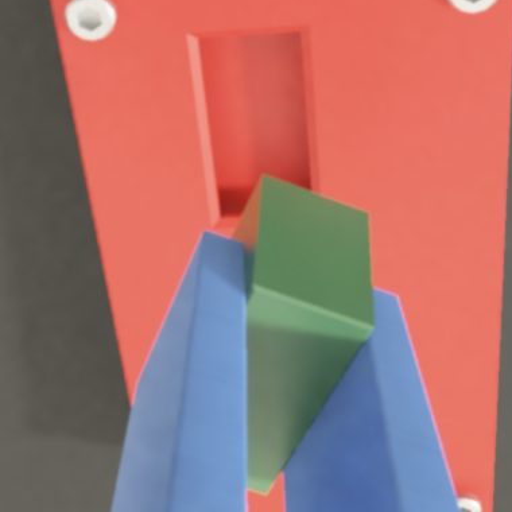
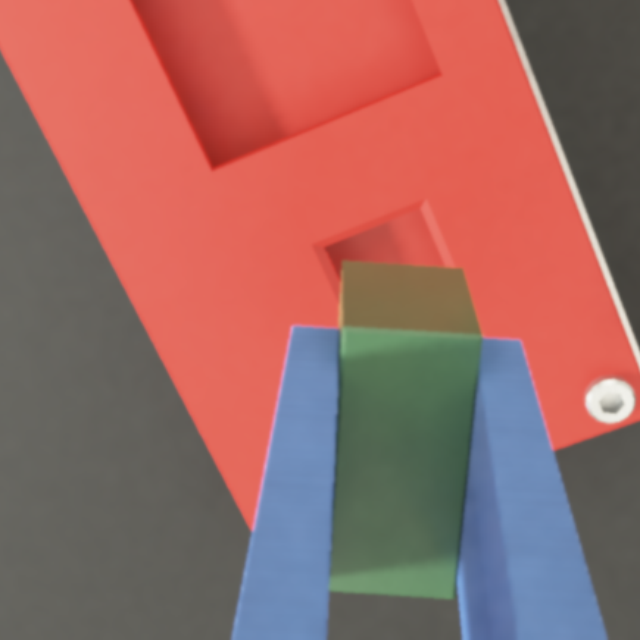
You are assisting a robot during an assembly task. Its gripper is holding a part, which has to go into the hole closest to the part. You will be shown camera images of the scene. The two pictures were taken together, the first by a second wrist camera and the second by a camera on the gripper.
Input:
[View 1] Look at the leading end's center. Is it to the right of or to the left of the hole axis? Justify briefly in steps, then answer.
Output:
Leading end at [268, 279], hole at [257, 133]
Gap along the axis ≈ 27.3 mm
Pushed straight in, it lands at [272, 164]
Its miss has a component of 16.7 px to the right
Scale that way ≈ 6.83 px/mm
Offset = 16.7 / 6.83 = 2.4 mm
Final answer: right
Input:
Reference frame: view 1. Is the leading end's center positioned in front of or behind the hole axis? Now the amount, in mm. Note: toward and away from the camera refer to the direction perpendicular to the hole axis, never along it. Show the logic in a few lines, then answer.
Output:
View 1: leading end at [268, 279], hole at [257, 133]
View 2: leading end at [392, 383], hole at [414, 325]
Let g be the gap along the axis, d the offset away from view 1's camera, and s the offset to the right in view 1
s ≈ 2.5 mm
In view 1 it looks 18.6 mm out along the axis: 0.52 g + 0.86 d - 0.01 s = 18.6
In view 2 it looks 6.6 mm out along the axis: 0.4 g - 0.9 d + 0.15 s = 6.6
Solving: g = 27.2 mm, d = 5.2 mm
Final answer: 5.2 mm behind
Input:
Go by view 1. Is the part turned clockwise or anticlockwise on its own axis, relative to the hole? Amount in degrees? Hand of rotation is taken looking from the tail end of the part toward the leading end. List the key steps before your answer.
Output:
Across its leading end, its midline runs from [217, 261] to [318, 296]
Matched to the hole, that would run from [214, 280] to [323, 278]
So it's rolled about 27° clockwise
Final answer: 27° clockwise
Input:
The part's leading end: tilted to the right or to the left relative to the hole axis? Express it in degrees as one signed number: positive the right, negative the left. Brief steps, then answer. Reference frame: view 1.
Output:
Leading end at [268, 279]
20 mm back along its center line: [260, 393]
If it were straight, that would be at [264, 390]
The difference has a component of 3.6 px to the left
At about 8.89 px/mm, that's 3.6 / 8.89 = 0.4 mm
Its tail end leans asin(0.4 / 20) = 1° that way, so its leading end points to the right
Final answer: 1
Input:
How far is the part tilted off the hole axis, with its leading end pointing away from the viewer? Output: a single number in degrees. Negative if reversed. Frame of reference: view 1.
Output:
-2
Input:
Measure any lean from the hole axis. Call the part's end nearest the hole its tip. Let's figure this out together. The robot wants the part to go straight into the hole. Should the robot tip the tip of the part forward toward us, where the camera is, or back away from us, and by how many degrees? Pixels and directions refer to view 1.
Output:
Back away from us, 2 degrees.
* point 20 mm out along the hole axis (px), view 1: [252, 211]
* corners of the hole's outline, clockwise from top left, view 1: [196, 41], [301, 33], [313, 217], [219, 221]
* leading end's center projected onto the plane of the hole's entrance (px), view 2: [387, 296]
